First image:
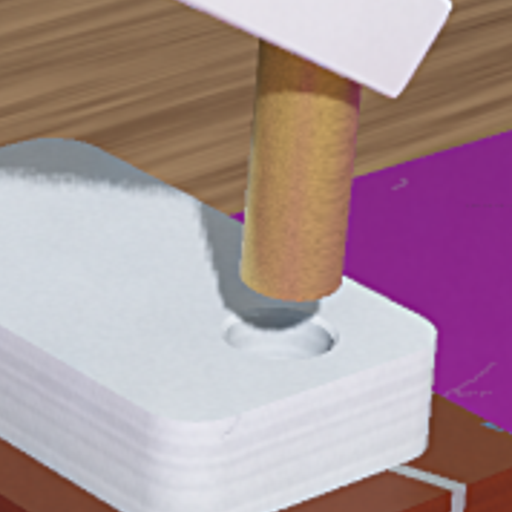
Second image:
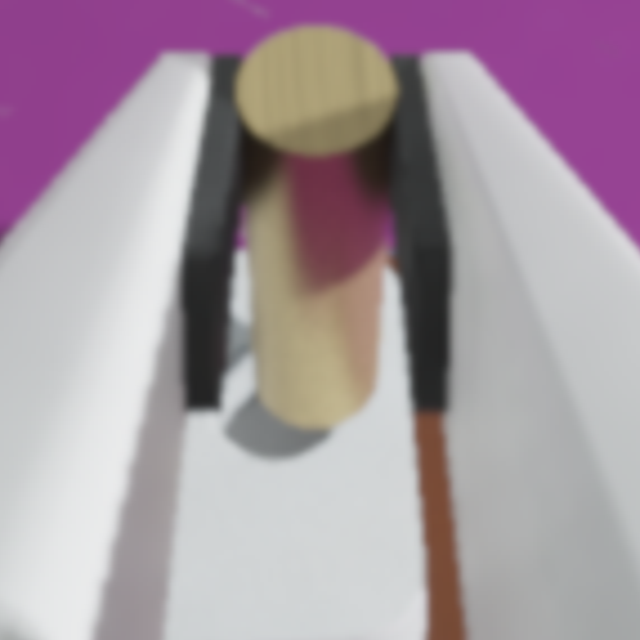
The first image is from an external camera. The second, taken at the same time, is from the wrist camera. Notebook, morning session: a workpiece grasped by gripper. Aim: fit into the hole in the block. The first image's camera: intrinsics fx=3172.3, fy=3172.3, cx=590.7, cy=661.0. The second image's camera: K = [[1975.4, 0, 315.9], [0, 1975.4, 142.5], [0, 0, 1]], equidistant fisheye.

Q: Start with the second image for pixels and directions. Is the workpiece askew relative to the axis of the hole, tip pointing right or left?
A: Left

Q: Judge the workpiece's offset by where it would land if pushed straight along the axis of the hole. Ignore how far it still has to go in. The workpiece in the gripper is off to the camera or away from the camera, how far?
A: To the camera, 2.8 mm.

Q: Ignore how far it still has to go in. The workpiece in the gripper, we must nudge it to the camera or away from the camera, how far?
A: Away from the camera, 2.8 mm.
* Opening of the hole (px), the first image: [279, 333]
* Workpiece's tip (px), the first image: [290, 276]
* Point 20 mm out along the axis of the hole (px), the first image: [290, 158]
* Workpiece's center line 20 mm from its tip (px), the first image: [307, 99]
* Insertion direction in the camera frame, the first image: [-0.11, 0.85, 0.52]
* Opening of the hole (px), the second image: [276, 398]
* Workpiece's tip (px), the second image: [316, 371]
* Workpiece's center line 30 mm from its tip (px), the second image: [316, 169]
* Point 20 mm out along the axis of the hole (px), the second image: [257, 278]
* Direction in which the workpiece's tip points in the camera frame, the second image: [0.00, 0.57, 0.82]
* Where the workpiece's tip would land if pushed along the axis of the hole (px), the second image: [322, 420]
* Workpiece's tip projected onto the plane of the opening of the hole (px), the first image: [286, 352]
